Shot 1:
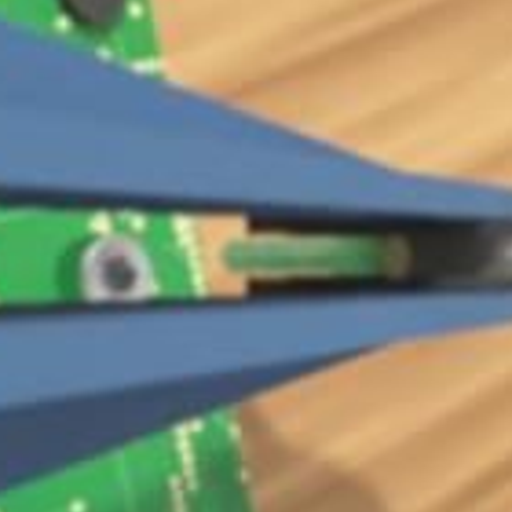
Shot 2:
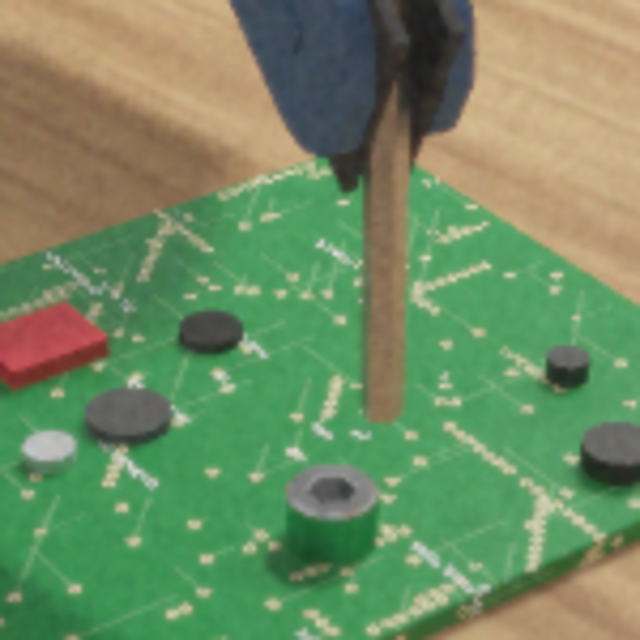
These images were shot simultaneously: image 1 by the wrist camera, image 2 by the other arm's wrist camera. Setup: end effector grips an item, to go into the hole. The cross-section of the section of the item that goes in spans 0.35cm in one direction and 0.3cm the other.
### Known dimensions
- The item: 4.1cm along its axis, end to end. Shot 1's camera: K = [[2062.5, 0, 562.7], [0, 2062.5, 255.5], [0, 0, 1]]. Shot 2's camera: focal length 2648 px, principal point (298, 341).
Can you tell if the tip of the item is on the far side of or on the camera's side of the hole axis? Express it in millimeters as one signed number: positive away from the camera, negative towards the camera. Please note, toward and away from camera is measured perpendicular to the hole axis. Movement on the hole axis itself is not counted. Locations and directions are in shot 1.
5.7

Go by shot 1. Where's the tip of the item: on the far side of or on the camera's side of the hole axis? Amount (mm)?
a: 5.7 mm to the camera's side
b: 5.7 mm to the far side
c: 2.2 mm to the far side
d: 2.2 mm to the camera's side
b
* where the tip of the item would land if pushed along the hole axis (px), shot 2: (379, 520)
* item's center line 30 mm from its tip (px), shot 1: (448, 256)
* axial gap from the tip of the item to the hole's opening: 10.4 mm

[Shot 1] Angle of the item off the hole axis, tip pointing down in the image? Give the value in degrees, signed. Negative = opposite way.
0
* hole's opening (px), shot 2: (332, 487)
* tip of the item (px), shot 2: (381, 414)
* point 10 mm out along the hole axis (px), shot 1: (180, 275)
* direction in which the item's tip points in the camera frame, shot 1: [-0.71, 0.00, 0.71]
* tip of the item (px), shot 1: (233, 256)
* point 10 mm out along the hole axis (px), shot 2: (333, 387)
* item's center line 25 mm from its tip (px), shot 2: (386, 136)

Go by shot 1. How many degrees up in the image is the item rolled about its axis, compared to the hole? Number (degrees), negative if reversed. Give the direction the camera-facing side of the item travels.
13

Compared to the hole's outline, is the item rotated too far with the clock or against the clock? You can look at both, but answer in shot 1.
with
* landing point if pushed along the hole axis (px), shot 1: (170, 256)
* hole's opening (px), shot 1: (120, 276)

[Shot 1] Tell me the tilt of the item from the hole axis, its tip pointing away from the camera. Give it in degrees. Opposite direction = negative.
0

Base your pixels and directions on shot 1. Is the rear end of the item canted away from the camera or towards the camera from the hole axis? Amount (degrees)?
0 degrees
